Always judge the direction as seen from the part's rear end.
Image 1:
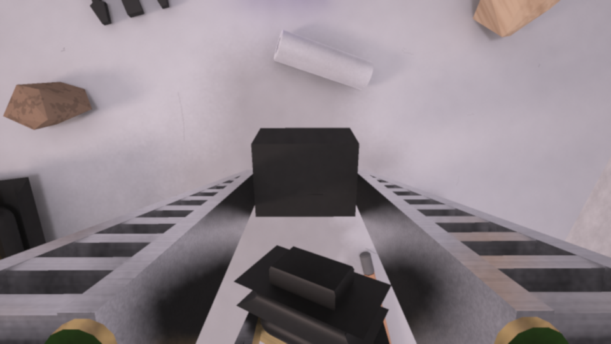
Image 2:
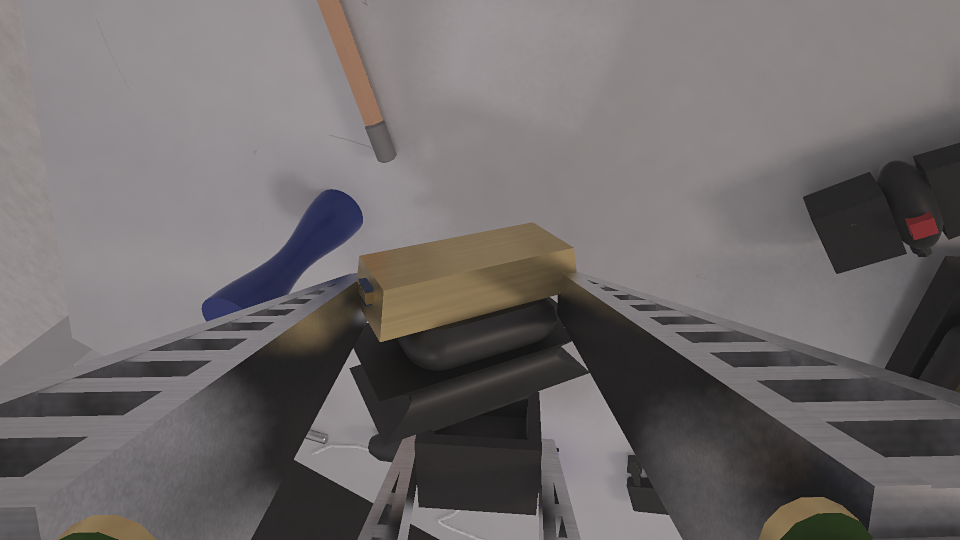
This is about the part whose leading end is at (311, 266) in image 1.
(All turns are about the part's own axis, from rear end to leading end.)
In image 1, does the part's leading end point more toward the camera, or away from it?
toward
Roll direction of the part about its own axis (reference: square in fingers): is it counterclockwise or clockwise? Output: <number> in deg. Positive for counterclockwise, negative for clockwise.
25
